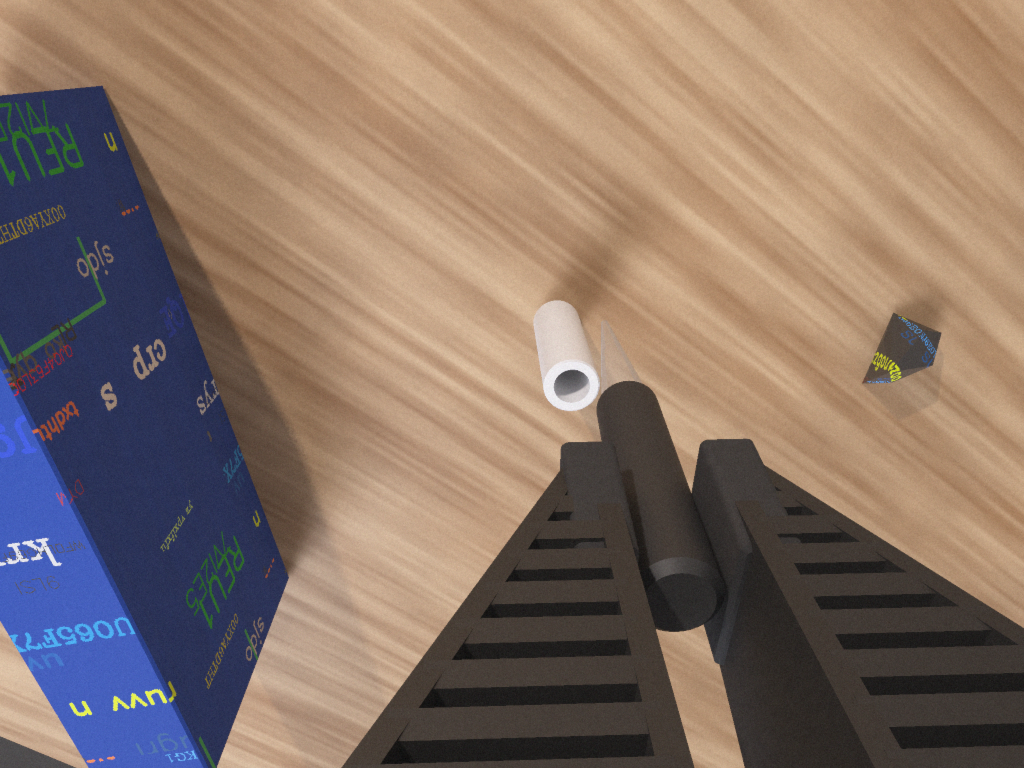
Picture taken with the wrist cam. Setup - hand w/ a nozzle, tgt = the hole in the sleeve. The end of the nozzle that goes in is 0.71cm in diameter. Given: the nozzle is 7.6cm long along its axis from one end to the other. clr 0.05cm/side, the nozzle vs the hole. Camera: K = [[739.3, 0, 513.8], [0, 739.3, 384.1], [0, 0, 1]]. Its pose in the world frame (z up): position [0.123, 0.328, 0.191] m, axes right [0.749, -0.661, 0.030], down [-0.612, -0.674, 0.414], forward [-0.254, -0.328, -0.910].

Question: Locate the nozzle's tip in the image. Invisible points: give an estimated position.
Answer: [604, 323]
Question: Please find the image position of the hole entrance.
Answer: [571, 386]
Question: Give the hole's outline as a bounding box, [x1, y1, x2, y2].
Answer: [553, 369, 590, 402]
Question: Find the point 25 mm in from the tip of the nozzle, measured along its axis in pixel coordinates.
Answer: [619, 378]
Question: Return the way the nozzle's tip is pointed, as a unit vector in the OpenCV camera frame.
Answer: [0.02, -0.41, 0.91]
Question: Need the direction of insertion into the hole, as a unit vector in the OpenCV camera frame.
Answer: [-0.03, -0.41, 0.91]
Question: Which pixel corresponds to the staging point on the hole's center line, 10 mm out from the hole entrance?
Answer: [576, 406]
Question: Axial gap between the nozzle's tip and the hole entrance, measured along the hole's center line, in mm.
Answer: 19.5 mm
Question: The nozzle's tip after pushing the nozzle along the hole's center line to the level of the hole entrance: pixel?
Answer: [591, 292]
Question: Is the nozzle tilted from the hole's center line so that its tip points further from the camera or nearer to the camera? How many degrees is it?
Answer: further, 1°
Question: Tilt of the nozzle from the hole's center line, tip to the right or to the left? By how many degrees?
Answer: right, 3°
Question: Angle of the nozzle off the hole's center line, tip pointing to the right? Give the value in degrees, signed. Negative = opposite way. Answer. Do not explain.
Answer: 3
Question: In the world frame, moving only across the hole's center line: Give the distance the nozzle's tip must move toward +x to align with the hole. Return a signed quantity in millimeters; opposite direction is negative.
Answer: -16.9
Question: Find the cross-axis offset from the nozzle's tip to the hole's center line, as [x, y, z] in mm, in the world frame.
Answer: [-16.9, -13.9, 0.0]
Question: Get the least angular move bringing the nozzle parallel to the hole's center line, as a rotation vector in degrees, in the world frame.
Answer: [2, 2, 0]
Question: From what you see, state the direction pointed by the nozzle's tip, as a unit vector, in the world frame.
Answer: [0.04, -0.04, -1.00]
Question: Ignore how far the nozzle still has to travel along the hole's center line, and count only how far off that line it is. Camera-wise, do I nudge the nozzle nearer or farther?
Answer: farther
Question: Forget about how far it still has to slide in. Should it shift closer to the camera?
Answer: No
